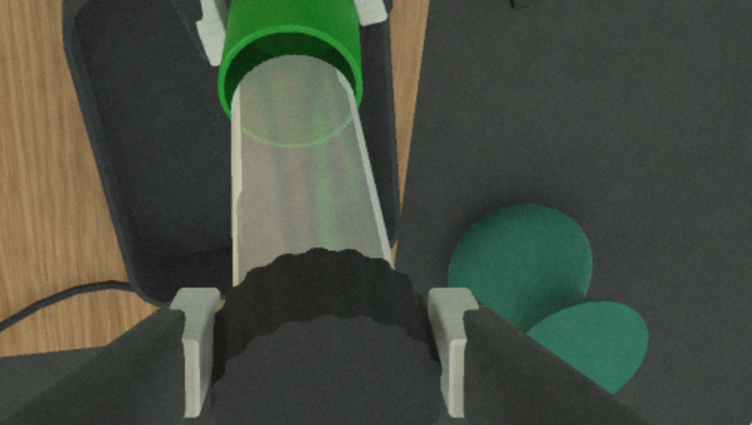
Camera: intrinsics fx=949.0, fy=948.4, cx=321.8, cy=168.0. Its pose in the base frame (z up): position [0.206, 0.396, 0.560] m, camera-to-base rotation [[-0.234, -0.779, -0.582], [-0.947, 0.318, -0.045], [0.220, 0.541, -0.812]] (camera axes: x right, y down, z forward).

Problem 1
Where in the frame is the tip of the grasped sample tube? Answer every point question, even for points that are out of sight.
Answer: (293,108)
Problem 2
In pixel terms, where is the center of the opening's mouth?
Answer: (290,90)
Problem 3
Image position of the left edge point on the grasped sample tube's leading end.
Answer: (237,107)
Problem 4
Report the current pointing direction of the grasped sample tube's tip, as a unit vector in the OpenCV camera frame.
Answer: [-0.09, -0.55, 0.83]
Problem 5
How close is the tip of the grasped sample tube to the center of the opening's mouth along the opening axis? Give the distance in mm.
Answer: 3 mm
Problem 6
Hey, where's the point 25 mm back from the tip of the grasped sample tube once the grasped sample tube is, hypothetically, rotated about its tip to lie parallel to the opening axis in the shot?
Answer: (289,189)
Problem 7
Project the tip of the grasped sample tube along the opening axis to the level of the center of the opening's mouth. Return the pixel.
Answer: (293,100)
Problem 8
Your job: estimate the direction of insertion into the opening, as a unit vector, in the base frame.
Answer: [0.00, -0.23, -0.97]
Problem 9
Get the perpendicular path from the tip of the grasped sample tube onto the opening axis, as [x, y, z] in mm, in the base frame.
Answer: [2.4, 0.1, 0.0]
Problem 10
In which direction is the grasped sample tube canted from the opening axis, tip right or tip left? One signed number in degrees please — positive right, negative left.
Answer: -5
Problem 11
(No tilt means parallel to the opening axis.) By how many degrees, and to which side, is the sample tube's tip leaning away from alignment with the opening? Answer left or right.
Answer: 5 degrees, left
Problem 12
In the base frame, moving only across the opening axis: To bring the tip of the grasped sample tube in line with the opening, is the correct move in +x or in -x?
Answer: +x
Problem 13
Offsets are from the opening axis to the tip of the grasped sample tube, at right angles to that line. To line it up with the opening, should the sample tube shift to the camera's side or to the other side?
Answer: the camera's side
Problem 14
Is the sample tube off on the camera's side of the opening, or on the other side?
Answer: the other side
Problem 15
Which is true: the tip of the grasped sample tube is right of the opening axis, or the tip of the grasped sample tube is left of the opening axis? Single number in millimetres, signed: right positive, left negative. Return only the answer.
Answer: 1
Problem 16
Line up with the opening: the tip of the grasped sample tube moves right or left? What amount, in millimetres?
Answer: 1 mm left
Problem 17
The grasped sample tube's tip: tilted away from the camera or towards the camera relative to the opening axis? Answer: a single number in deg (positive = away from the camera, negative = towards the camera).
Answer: 4
